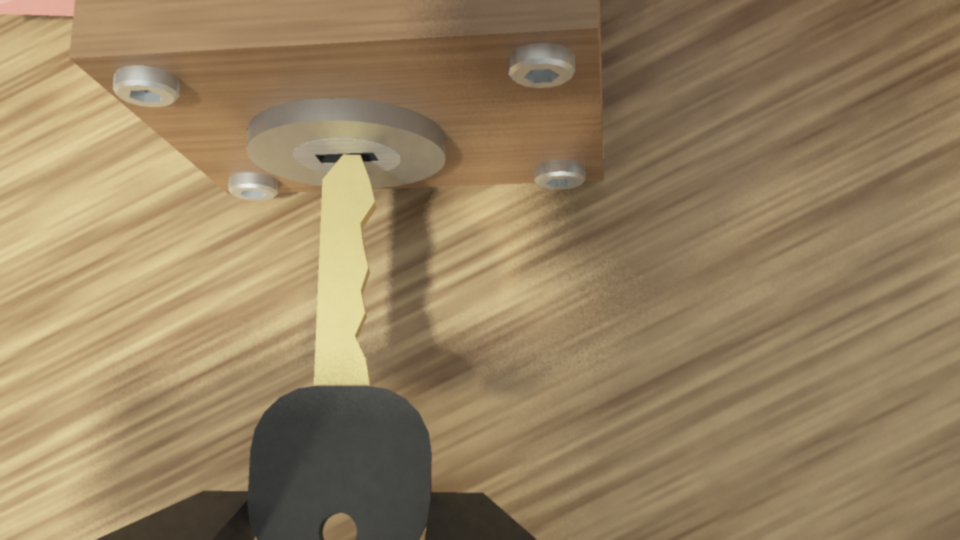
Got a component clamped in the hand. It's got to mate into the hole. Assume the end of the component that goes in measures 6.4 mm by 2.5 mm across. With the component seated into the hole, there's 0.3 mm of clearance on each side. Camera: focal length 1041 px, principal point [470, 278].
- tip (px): [352, 158]
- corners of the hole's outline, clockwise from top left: [314, 154], [373, 151], [379, 160], [321, 163]
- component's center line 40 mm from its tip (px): [340, 512]
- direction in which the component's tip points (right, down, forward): [0.01, -0.97, 0.23]
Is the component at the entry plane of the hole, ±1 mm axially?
yes
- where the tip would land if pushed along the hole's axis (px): [352, 157]
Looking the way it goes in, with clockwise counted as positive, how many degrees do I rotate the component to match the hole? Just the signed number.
-8
